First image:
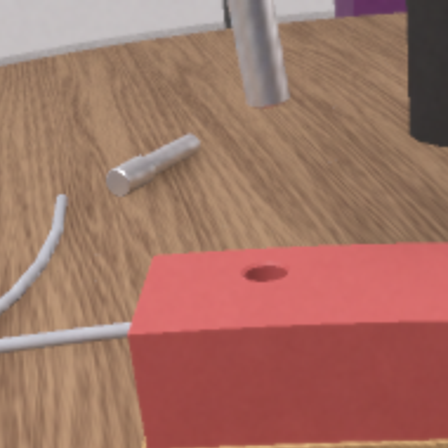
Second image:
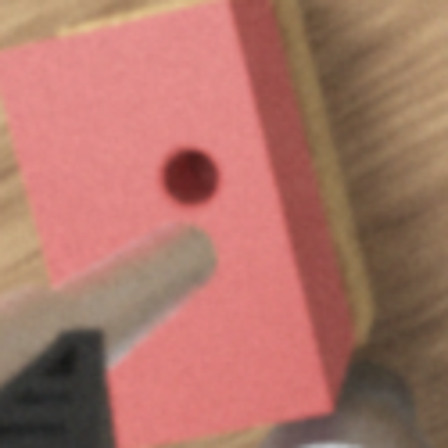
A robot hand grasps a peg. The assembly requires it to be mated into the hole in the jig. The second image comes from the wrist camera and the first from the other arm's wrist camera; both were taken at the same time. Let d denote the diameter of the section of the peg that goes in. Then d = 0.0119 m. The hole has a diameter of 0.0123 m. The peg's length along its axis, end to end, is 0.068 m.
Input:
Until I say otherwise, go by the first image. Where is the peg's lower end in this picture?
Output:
(268, 103)

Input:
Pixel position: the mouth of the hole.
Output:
(265, 271)

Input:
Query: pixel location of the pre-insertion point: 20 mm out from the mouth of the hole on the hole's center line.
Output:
(260, 206)

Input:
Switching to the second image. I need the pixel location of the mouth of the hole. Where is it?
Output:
(189, 178)

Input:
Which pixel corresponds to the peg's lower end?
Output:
(183, 257)

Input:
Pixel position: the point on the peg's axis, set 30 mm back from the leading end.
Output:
(101, 314)

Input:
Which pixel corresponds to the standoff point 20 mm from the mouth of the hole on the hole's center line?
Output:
(156, 205)

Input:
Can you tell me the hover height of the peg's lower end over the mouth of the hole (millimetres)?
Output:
46.0 mm

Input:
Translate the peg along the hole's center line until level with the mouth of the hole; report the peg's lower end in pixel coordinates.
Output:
(253, 182)

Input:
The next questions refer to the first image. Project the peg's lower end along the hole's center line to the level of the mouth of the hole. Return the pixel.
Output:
(280, 252)

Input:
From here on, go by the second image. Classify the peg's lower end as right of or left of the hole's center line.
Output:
right

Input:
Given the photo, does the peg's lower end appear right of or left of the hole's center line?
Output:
right

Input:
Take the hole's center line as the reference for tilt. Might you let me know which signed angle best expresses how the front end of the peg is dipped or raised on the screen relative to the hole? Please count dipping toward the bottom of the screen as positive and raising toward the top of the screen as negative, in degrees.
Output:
+5°

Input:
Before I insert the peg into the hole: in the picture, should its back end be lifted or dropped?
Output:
Dropped
